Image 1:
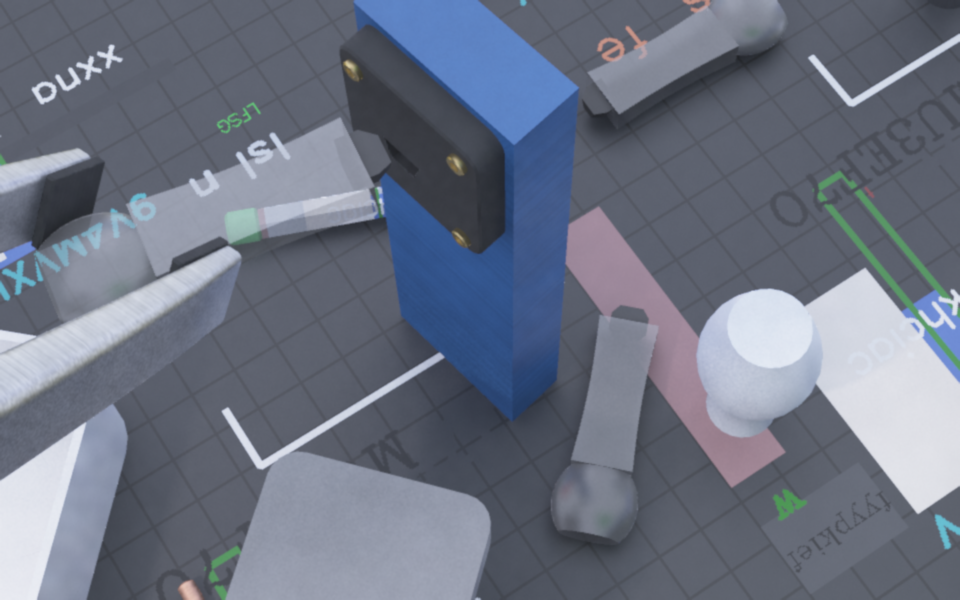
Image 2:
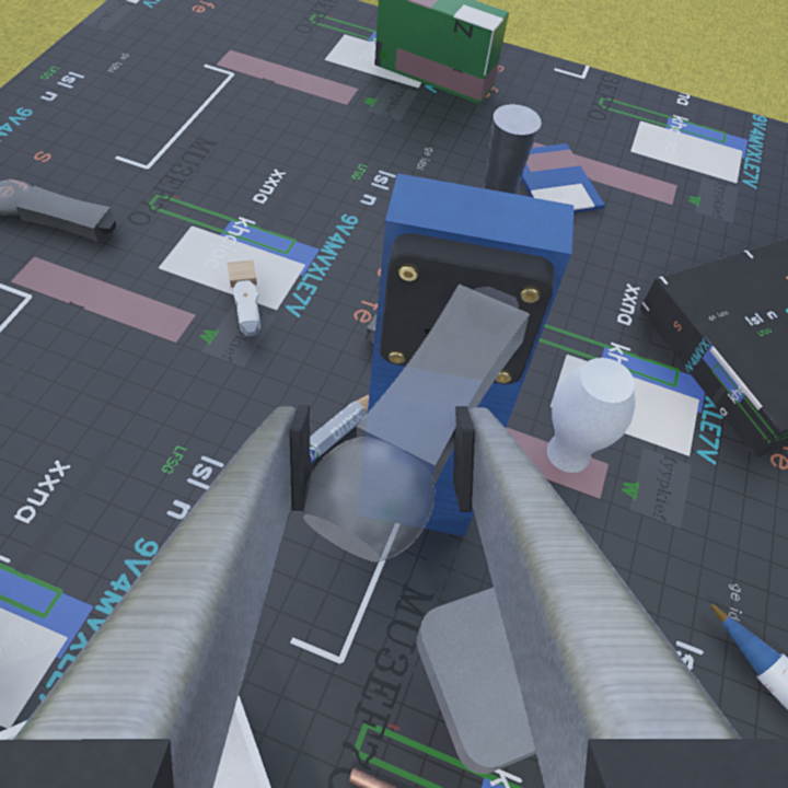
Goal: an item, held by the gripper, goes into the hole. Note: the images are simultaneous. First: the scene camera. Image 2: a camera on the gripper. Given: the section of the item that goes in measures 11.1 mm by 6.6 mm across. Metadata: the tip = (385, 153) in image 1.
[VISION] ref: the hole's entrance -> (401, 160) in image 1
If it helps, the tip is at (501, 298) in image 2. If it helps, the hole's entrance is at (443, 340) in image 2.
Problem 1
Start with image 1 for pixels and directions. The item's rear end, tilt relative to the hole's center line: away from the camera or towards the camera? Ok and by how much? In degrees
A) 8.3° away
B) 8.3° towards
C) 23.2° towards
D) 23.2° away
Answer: A

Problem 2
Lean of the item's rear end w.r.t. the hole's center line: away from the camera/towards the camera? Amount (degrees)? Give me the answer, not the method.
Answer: Away, 8.3°

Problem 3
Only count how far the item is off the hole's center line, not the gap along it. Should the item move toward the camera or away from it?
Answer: away

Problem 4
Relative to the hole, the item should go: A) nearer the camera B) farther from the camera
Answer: B

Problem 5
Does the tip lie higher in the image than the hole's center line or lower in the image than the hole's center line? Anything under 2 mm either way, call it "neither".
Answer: Higher

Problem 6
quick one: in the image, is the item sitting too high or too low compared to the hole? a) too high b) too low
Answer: a

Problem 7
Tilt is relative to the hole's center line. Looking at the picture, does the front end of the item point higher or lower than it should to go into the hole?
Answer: lower
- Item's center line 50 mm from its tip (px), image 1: (150, 250)
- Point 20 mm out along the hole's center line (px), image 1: (335, 217)
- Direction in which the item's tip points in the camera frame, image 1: [0.91, -0.39, 0.14]
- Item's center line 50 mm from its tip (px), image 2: (396, 455)
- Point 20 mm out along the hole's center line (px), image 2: (433, 397)
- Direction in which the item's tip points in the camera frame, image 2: [0.49, -0.69, 0.53]
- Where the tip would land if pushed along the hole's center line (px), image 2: (505, 261)
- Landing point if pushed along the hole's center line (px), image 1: (429, 115)

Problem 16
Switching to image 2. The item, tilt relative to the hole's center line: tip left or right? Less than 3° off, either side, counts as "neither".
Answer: Right

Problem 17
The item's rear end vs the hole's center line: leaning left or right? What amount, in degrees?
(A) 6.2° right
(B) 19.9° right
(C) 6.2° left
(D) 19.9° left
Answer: D
